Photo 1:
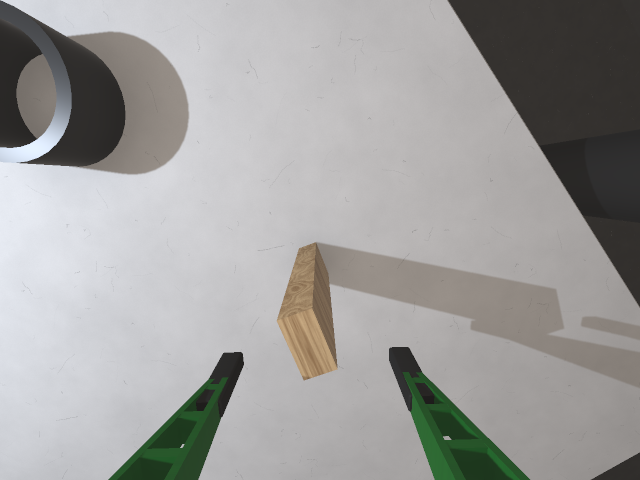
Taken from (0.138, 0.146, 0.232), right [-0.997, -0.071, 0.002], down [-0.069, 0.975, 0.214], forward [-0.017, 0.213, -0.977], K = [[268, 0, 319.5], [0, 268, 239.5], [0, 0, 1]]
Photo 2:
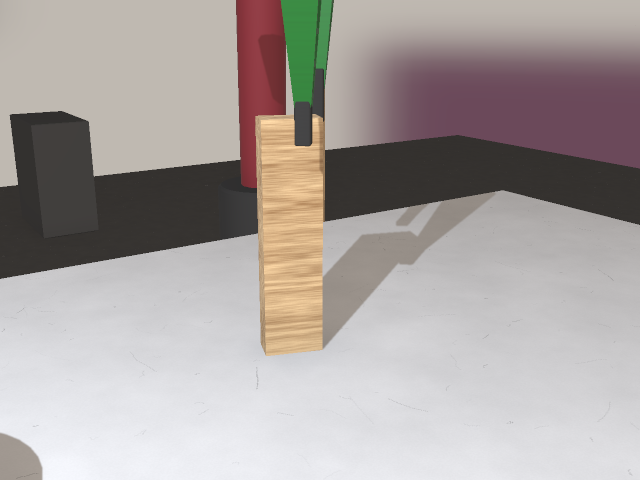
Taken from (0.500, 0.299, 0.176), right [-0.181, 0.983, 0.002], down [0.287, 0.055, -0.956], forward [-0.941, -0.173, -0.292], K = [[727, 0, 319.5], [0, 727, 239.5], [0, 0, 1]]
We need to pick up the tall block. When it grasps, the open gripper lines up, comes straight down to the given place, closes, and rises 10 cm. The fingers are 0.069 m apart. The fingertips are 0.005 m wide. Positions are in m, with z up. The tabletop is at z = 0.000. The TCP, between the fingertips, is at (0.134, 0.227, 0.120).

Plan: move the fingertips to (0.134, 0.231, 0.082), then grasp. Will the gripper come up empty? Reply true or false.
false

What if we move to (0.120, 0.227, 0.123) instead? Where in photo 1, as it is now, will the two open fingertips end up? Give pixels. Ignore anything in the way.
(271, 364) and (419, 359)

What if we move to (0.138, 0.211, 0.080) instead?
(255, 292) and (369, 289)
